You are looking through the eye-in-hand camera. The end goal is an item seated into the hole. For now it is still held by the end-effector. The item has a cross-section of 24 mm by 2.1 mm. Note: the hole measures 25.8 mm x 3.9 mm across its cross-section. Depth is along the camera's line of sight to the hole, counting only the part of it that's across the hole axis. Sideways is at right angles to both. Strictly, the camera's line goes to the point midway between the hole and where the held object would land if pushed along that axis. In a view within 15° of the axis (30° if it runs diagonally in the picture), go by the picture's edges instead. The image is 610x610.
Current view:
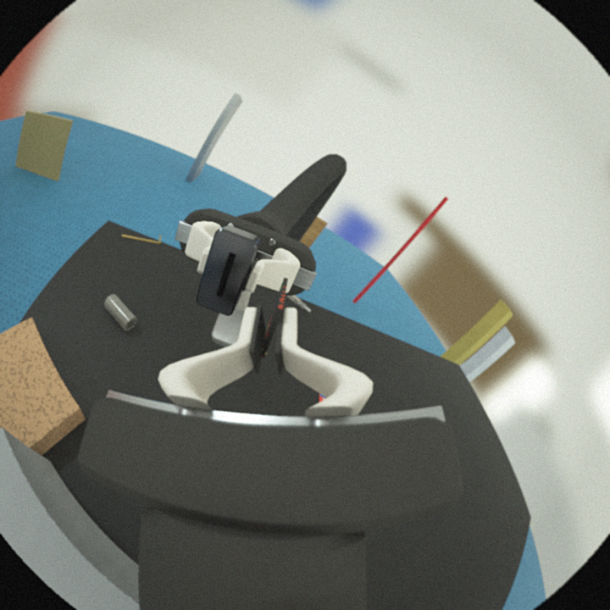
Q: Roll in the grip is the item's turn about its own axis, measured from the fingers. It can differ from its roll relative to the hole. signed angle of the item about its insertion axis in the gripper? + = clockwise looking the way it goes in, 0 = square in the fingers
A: +20°
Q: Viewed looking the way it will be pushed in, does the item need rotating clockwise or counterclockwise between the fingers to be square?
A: counterclockwise
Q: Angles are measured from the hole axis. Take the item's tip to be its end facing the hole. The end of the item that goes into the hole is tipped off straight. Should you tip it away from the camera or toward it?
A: away
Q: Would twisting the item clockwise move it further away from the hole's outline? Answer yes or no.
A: No
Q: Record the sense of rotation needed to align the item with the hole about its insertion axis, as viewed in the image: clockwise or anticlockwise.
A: clockwise
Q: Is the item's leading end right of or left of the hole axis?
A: Right
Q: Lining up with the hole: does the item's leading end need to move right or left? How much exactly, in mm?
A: Left, 29.8 mm
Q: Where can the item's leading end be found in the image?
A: (278, 299)
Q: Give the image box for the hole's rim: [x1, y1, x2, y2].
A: [215, 251, 236, 297]
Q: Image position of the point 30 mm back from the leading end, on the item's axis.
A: (270, 331)
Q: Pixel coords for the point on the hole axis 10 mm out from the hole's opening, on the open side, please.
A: (220, 281)
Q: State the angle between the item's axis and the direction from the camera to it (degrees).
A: 25°
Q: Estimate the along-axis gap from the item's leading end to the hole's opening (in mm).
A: 9.0 mm
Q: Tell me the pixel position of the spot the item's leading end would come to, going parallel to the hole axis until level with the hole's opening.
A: (279, 292)
